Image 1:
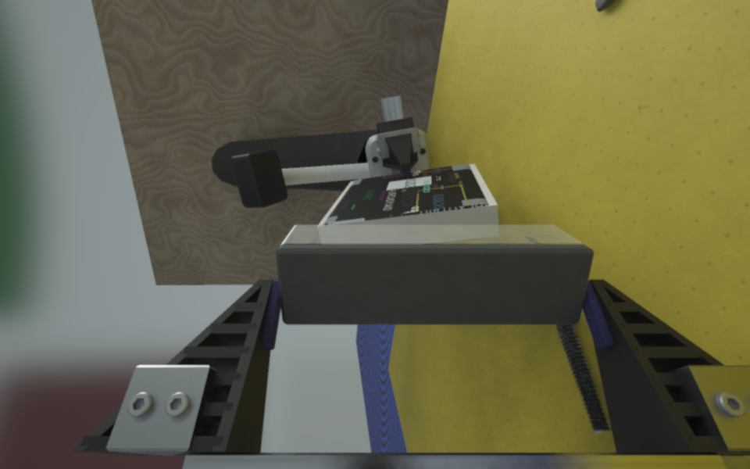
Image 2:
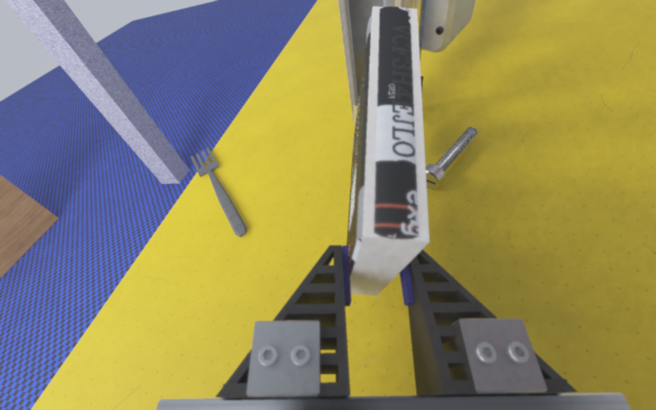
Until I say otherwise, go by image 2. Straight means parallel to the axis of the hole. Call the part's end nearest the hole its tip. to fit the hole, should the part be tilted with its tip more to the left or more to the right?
left

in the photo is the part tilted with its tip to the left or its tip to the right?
right

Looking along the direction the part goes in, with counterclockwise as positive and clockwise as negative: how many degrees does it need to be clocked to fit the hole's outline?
10°

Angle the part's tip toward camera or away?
away

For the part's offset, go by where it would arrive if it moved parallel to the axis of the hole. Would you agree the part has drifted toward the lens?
Yes

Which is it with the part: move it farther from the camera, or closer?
Move it farther from the camera, 4 mm.

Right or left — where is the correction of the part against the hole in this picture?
Left

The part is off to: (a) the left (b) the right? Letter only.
b

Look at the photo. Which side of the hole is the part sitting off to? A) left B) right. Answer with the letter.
B
